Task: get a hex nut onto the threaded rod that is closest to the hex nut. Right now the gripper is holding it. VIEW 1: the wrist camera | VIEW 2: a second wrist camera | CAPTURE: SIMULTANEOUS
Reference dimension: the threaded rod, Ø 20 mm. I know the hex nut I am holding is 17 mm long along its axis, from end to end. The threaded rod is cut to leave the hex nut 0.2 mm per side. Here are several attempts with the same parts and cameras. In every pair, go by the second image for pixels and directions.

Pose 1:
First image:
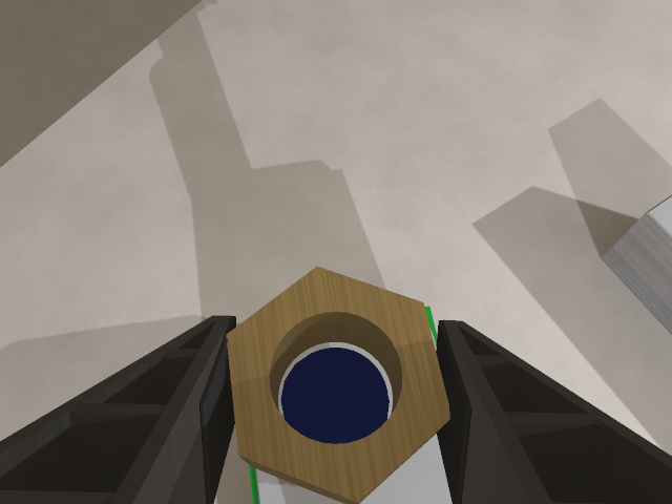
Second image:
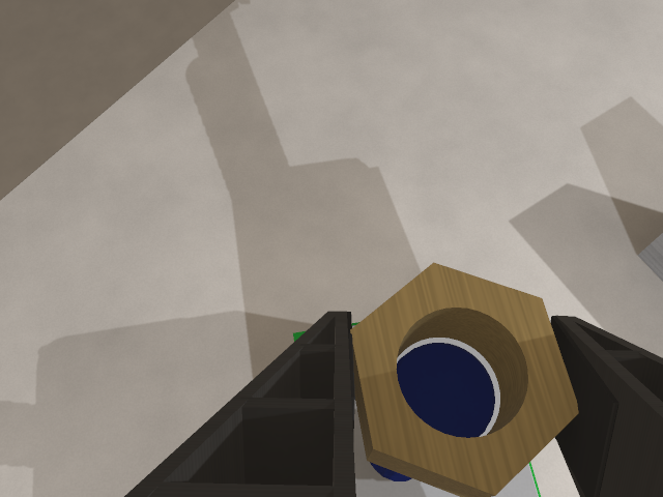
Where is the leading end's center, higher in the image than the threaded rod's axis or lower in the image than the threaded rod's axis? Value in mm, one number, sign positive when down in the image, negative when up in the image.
0.0

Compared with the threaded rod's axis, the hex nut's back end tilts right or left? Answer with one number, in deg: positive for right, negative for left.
0.0

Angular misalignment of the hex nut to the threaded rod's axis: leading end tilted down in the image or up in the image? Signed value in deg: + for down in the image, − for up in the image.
0.0
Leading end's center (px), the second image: [443, 392]

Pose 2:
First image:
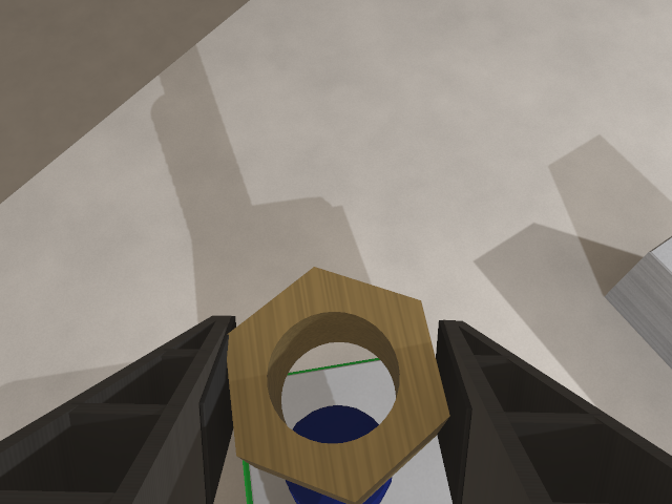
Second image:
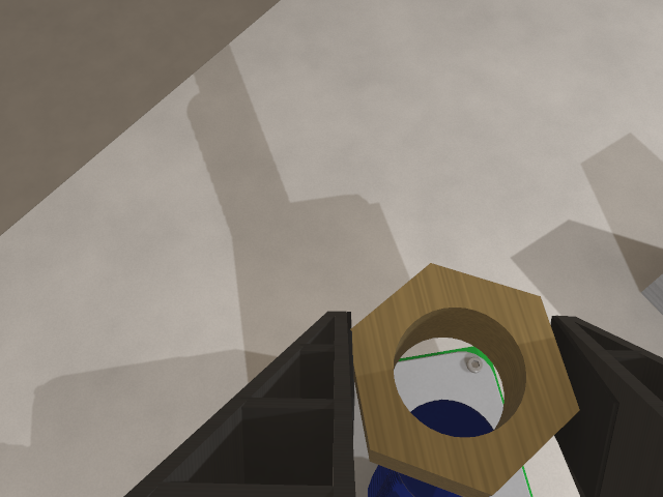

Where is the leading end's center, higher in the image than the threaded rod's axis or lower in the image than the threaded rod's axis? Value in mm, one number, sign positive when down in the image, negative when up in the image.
-10.2

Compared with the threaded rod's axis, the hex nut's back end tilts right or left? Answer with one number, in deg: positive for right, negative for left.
-3.3

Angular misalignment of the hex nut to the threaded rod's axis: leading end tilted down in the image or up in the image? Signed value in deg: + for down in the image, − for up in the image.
-2.2
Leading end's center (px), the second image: [446, 392]

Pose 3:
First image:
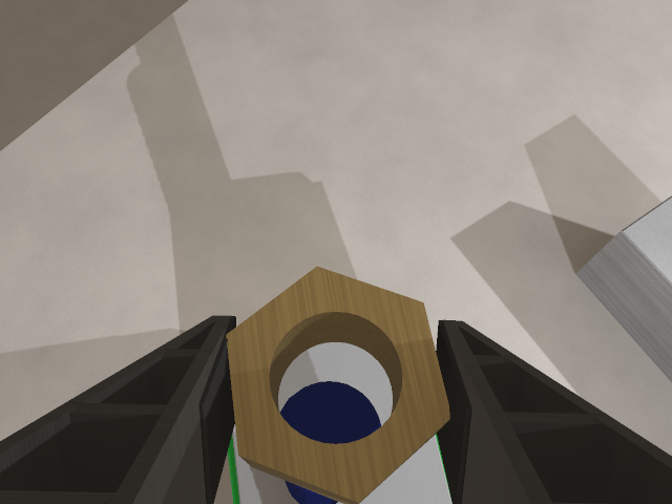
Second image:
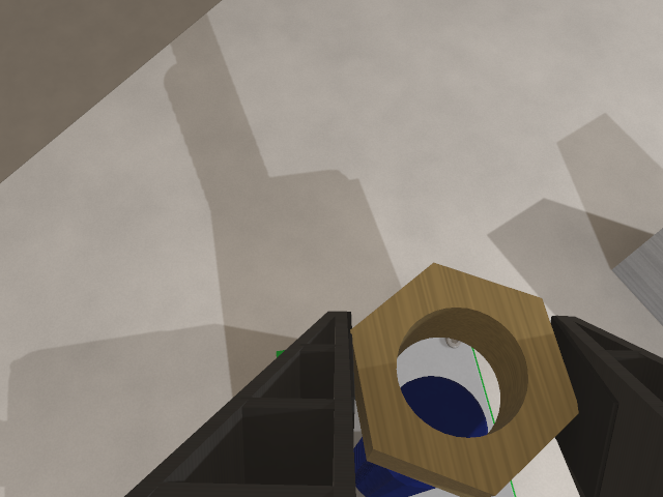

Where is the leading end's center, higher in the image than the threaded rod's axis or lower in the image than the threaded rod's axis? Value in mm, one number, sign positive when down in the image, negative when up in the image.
-5.7

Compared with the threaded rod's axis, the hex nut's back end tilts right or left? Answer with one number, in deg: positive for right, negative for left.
-2.8

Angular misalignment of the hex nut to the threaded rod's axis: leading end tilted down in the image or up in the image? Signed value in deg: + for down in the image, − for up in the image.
0.1
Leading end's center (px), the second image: [443, 392]
